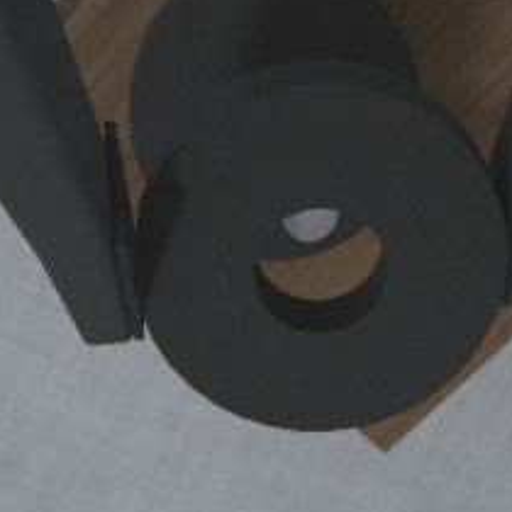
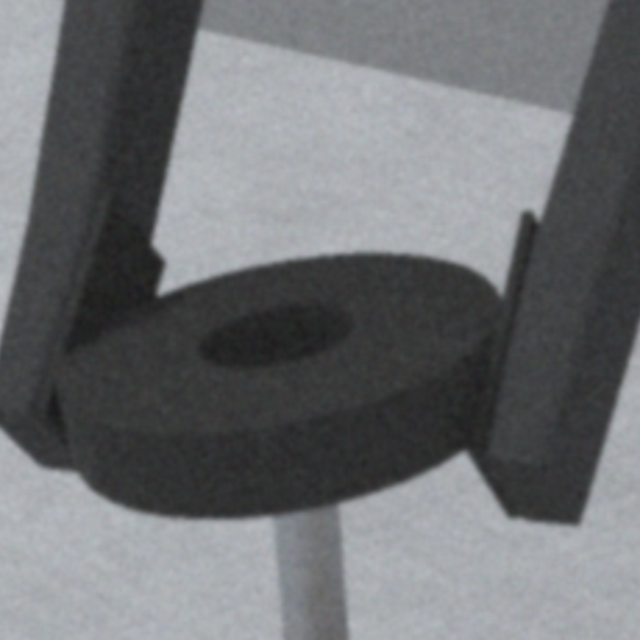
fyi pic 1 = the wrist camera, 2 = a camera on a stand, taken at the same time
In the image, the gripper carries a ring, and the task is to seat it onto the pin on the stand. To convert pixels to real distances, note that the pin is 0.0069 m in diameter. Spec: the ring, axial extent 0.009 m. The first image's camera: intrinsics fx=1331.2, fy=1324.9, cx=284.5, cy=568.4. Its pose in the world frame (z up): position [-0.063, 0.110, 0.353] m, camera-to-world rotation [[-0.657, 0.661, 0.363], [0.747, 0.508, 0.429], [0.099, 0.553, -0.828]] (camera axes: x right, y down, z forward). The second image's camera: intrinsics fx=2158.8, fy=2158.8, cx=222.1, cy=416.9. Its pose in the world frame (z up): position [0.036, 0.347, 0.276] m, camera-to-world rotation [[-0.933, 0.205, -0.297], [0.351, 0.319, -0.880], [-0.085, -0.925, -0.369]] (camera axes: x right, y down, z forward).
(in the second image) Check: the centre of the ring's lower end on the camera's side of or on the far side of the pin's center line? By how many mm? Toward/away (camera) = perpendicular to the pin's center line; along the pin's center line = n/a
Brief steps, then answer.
The second image: leading end at [293, 417], pin at [300, 431]
The first image: leading end at [317, 241], pin at [309, 214]
Let g be the gap along the axis, d the offset away from the second image's camera, and s the offset to the right in the second image
s ≈ -0.6 mm
In the second image it looks 1.4 mm out along the axis: 0.93 g + 0.38 d = 1.4
In the first image it looks 3.3 mm out along the axis: 0.34 g - 0.93 d - 0.14 s = 3.3
Solving: g = 2.5 mm, d = -2.5 mm
Final answer: 2.5 mm to the camera's side

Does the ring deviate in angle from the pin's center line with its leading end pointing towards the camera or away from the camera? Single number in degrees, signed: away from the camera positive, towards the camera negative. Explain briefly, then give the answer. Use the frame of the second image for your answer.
If it were straight, the ring would be seen about 68° from end-on
It's seen about 67° from end-on
Its back end leans 68 - 67 = 1° towards the camera, so its leading end points away from the camera
Final answer: 1

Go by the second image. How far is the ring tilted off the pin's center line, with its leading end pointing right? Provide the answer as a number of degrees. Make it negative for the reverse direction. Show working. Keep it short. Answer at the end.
Leading end at [293, 417]
10 mm back along its center line: [274, 324]
If it were straight, that would be at [285, 322]
The difference has a component of 11.3 px left
At about 10.34 px/mm, that's 11.3 / 10.34 = 1.1 mm
Its back end leans asin(1.1 / 10) = 6° that way, so its leading end points right
Final answer: 6
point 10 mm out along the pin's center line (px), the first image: [319, 242]
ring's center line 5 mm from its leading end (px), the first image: [319, 258]
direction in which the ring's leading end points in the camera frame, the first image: [-0.01, -0.61, 0.79]
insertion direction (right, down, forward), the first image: [-0.10, -0.55, 0.83]
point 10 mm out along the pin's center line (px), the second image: [292, 337]
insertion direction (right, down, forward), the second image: [0.09, 0.93, 0.37]
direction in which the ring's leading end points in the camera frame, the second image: [0.19, 0.90, 0.38]
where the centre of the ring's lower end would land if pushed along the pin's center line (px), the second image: [295, 441]
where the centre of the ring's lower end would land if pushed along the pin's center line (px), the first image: [315, 234]

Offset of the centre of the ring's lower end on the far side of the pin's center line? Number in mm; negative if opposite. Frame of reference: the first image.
2.6
